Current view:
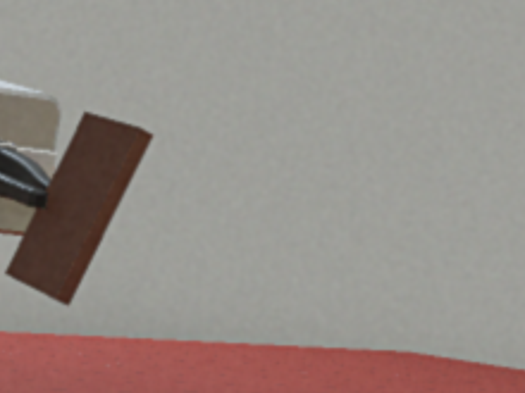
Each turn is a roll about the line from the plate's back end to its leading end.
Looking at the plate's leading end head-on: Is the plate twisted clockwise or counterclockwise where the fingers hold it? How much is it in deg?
clockwise, 19°
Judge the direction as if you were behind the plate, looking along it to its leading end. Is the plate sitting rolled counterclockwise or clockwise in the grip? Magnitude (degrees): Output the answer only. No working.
counterclockwise, 19°
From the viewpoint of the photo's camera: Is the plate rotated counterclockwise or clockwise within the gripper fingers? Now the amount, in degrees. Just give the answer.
clockwise, 19°
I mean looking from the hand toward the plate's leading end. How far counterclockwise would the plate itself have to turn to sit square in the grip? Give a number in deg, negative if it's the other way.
-19
